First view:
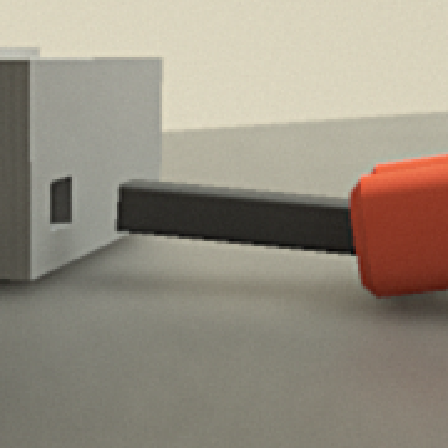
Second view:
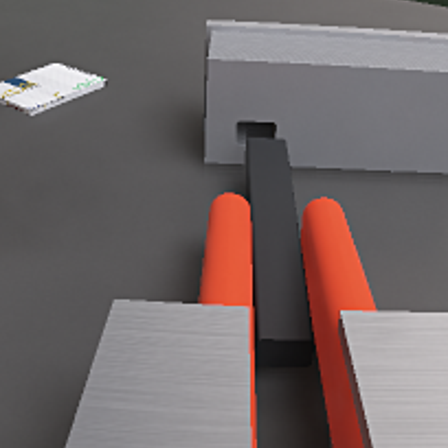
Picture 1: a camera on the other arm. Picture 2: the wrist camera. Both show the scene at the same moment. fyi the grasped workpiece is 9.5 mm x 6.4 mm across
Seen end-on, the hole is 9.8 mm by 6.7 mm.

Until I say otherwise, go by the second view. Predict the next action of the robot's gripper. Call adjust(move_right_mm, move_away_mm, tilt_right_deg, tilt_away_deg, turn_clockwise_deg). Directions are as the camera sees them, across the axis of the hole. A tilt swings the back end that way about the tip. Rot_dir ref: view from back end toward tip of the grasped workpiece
adjust(-2.2, -0.4, -2, -4, 0)
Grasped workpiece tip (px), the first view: (125, 205)
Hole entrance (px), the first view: (61, 203)
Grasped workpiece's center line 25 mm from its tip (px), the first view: (314, 223)
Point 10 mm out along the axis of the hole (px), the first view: (133, 205)
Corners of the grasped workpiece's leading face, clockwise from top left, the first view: (118, 184), (135, 178), (131, 224), (115, 232)
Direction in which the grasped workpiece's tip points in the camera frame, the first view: [-0.96, -0.11, 0.27]
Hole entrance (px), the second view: (256, 134)
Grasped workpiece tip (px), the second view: (265, 150)
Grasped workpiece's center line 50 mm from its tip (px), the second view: (278, 284)
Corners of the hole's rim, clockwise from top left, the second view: (236, 120), (276, 122), (275, 147), (235, 145)
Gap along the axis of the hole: 8 mm
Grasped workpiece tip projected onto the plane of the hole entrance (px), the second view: (265, 135)
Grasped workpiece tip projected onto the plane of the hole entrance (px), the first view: (66, 202)
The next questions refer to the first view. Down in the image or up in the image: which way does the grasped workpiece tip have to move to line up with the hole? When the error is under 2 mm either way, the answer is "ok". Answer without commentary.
ok
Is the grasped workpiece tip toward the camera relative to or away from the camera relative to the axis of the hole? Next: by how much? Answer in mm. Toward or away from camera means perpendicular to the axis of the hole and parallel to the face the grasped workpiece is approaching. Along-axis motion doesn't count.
Away, 2 mm
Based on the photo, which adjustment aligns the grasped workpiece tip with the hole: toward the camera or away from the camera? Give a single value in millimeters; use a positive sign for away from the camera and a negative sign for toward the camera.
-2
